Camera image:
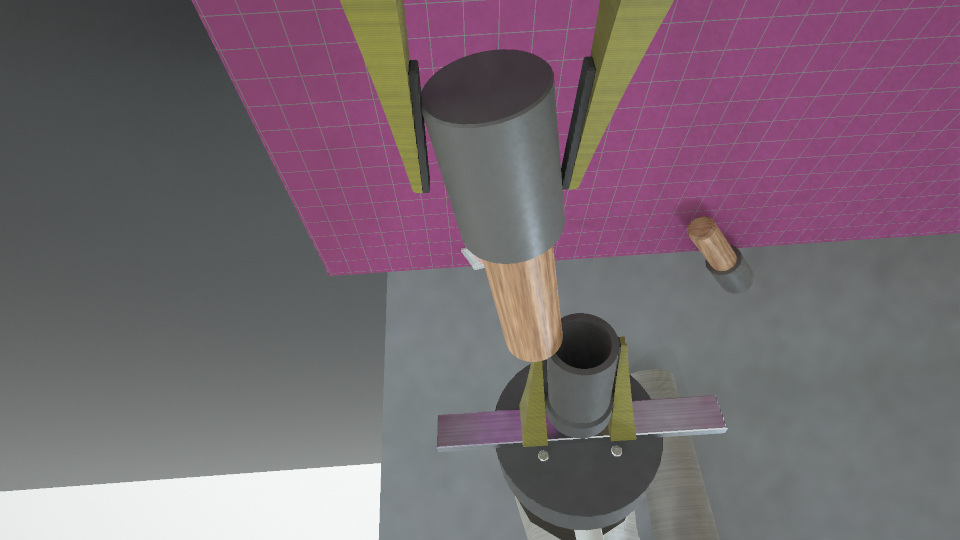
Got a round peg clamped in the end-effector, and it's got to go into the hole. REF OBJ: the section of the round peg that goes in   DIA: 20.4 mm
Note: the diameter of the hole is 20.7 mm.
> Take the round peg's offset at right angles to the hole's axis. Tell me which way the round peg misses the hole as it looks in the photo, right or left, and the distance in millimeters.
Left, 16.9 millimeters
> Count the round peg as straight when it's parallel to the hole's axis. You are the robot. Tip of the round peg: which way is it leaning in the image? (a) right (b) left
a
